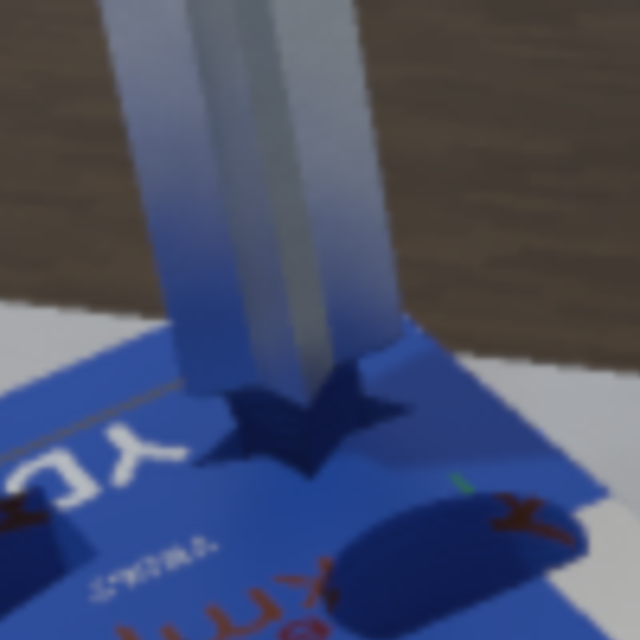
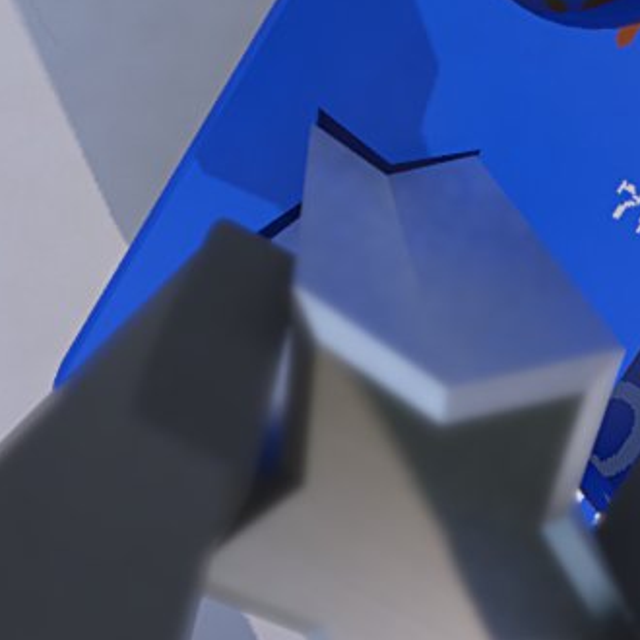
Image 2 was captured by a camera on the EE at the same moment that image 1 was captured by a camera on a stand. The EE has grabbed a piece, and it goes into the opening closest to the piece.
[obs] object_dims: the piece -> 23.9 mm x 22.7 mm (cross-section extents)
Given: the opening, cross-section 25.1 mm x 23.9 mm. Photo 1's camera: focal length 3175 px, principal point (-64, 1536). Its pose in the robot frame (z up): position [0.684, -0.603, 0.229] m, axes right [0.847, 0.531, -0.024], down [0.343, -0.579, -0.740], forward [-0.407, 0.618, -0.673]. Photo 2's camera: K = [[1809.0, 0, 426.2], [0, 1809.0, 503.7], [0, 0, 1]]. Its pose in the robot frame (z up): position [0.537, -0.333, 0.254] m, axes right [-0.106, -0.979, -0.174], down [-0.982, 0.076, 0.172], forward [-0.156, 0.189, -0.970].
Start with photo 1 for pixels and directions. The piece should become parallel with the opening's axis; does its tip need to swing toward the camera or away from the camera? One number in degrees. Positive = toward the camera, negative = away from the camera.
2
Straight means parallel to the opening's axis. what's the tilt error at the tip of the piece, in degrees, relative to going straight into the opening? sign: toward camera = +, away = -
-2°
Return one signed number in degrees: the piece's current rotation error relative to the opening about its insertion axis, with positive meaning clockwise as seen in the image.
-3
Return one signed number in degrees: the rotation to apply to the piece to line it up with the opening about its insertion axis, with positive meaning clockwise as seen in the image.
3
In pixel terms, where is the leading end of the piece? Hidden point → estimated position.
(290, 359)
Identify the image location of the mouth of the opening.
(300, 420)
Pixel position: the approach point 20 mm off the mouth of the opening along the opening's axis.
(266, 246)
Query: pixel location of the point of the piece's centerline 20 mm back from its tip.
(257, 182)
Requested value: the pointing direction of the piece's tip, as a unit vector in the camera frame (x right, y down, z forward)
[0.25, 0.64, 0.73]
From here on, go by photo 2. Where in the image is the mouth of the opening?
(372, 239)
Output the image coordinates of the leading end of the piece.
(371, 250)
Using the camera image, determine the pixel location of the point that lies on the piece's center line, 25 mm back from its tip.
(379, 299)
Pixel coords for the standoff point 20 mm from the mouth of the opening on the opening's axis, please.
(373, 279)
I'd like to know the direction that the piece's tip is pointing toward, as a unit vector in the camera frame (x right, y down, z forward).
[-0.05, -0.29, 0.96]
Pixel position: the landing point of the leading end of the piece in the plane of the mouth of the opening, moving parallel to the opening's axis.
(371, 236)
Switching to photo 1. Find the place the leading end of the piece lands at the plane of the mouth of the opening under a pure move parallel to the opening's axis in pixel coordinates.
(302, 420)
